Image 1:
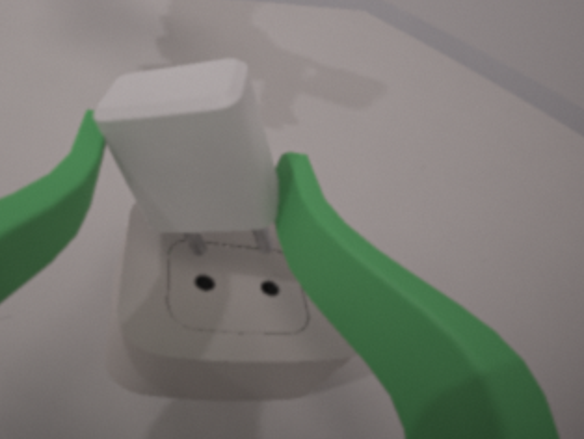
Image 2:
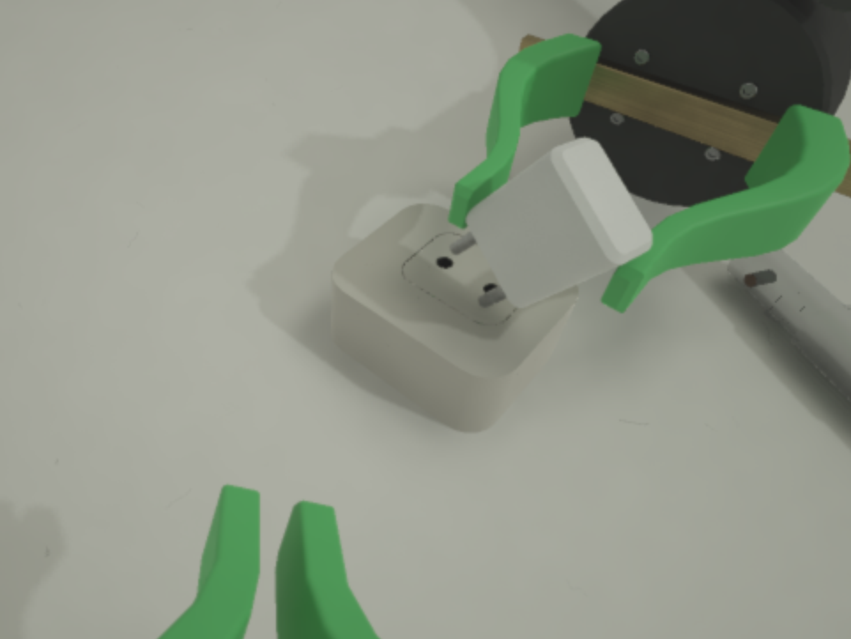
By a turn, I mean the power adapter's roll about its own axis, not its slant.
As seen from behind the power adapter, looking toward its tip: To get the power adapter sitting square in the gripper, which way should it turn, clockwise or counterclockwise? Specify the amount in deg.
14° counterclockwise
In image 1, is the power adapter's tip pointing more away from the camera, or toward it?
away
